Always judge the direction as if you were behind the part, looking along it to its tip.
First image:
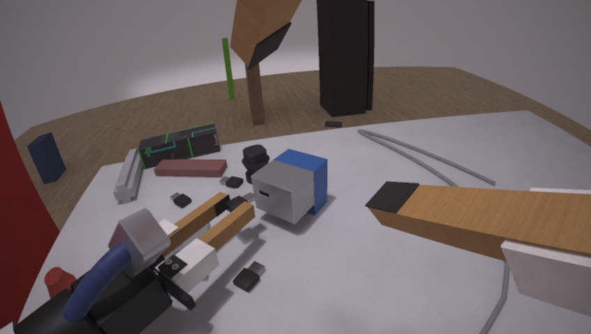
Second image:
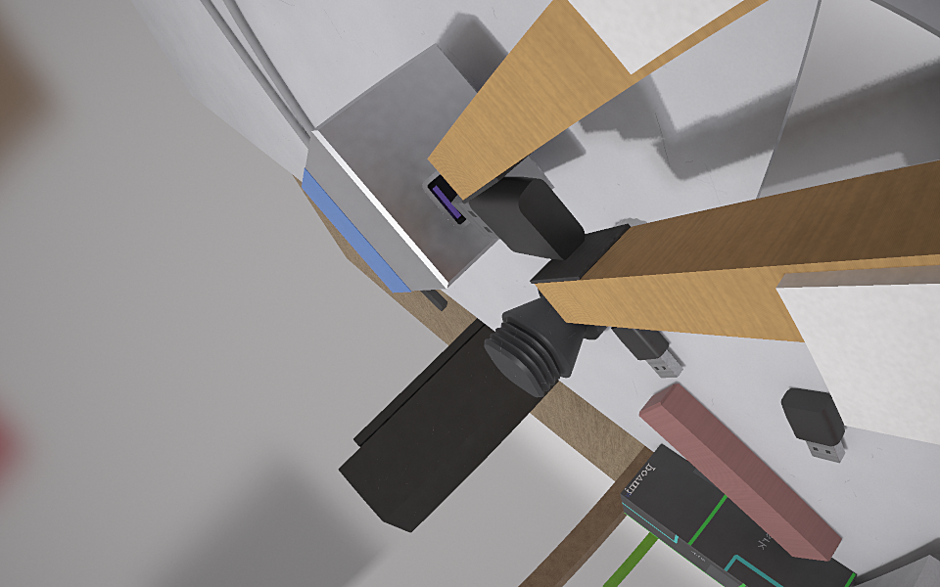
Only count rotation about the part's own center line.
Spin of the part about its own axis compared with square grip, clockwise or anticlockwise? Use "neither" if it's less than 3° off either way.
Anticlockwise
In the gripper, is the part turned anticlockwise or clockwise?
Anticlockwise
